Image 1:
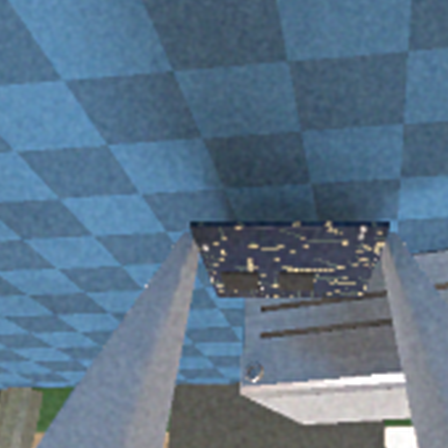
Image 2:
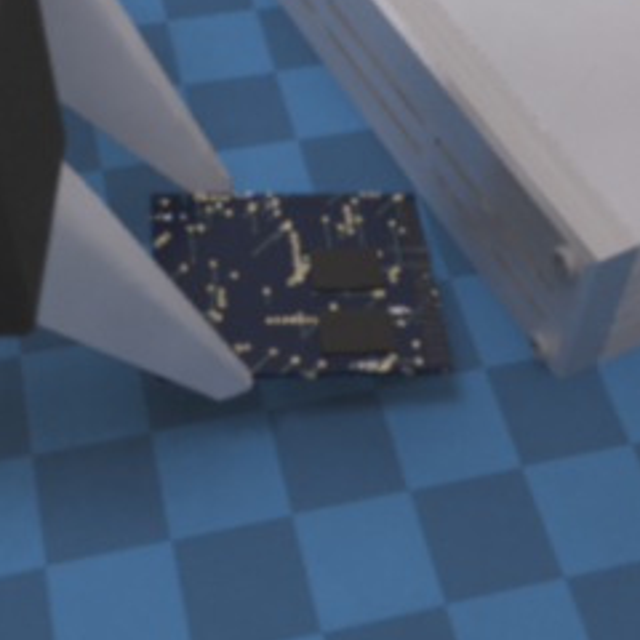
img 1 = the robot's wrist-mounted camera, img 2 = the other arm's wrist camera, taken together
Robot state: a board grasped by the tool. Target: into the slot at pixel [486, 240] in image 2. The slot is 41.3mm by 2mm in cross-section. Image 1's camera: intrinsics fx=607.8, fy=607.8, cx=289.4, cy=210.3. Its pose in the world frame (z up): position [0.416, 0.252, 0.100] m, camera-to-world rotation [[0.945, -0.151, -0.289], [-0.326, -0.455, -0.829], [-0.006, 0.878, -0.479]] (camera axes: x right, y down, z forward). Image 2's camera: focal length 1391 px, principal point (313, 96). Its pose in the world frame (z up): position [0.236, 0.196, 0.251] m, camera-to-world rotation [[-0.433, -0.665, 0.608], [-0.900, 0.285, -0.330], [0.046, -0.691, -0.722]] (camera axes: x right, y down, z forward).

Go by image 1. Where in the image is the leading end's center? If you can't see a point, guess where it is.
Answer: (289, 294)
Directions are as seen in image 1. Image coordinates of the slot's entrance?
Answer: (323, 301)
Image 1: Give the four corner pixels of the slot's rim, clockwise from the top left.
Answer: (260, 306), (390, 289), (390, 296), (260, 312)
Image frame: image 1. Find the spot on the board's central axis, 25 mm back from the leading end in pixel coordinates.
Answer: (289, 266)
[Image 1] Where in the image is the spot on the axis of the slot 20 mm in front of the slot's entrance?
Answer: (300, 277)
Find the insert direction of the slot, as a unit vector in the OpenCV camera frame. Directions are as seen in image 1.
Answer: [0.36, 0.45, 0.82]
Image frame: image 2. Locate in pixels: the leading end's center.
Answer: (432, 278)
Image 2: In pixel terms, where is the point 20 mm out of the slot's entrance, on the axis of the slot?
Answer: (398, 276)
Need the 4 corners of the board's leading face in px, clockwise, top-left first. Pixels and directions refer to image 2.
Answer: (415, 193), (453, 367), (451, 372), (413, 199)
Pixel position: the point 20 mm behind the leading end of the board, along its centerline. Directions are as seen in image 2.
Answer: (328, 280)
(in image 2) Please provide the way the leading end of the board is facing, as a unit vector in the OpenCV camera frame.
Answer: [0.98, 0.01, 0.18]
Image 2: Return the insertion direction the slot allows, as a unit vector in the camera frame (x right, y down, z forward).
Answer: [0.88, -0.31, 0.35]
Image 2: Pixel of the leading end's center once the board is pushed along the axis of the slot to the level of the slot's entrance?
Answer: (501, 249)
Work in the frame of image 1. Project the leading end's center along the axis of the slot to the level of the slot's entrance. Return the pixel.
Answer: (308, 311)
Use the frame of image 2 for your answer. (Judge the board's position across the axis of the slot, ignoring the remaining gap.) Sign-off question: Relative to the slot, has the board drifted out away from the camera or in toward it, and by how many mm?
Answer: In toward the camera, 4.8 mm
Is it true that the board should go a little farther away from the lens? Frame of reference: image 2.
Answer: Yes
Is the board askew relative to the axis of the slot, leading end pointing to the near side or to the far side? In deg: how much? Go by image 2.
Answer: 7° to the near side
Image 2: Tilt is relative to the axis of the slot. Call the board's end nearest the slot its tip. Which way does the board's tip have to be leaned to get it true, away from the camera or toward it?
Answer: Away
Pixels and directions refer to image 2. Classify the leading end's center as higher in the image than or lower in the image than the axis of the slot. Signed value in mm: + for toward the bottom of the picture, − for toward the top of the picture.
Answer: 2.8
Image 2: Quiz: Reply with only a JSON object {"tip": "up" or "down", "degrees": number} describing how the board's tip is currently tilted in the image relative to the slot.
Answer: {"tip": "down", "degrees": 21}
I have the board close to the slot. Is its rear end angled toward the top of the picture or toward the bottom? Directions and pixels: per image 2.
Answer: Top
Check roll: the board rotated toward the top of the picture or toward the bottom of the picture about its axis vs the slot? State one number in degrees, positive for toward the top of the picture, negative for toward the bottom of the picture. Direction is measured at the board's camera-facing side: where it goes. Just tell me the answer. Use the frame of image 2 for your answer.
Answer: -1
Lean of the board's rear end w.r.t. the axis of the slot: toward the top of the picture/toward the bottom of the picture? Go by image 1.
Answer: down
